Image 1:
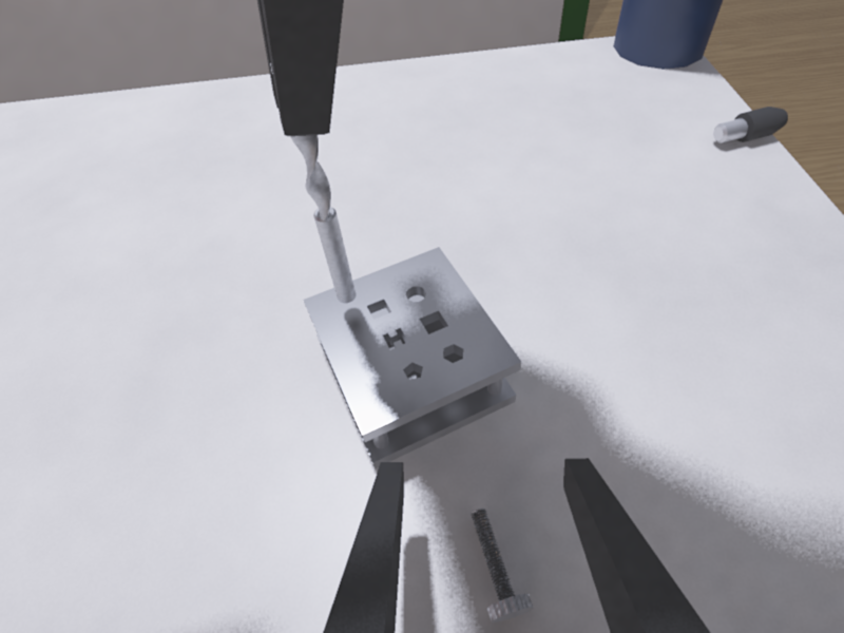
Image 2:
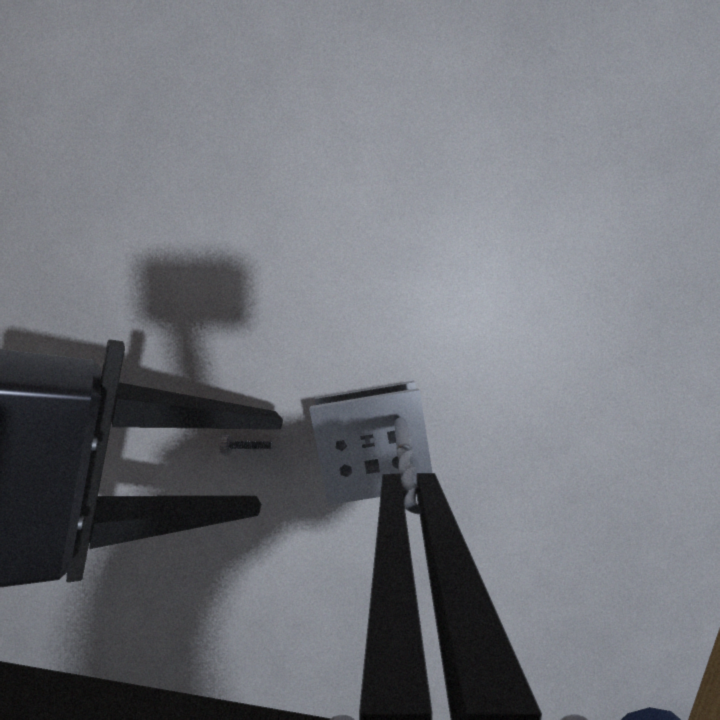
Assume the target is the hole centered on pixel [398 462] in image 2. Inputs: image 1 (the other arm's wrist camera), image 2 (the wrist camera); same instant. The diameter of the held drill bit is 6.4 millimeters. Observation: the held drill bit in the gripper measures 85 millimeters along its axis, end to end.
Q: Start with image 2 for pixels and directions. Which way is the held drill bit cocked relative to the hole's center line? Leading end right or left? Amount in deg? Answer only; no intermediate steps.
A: Right, 2°
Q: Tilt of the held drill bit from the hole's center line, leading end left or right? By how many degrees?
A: Right, 2°
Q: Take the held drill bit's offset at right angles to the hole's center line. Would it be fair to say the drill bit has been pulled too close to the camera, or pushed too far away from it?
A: pulled
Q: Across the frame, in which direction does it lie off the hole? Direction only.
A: right
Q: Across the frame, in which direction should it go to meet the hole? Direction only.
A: left
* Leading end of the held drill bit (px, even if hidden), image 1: (346, 296)
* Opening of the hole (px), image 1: (415, 293)
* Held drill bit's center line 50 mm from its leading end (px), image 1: (315, 179)
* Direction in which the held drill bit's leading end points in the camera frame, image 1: [0.04, 0.58, 0.81]
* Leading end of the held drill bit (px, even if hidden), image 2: (400, 423)
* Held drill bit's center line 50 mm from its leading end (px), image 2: (406, 462)
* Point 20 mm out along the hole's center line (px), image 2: (401, 478)
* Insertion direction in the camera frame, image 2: [0.01, -0.14, 0.99]
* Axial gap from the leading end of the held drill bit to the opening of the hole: 7.3 mm
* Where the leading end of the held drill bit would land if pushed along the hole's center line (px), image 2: (399, 419)
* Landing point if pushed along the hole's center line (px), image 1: (350, 310)
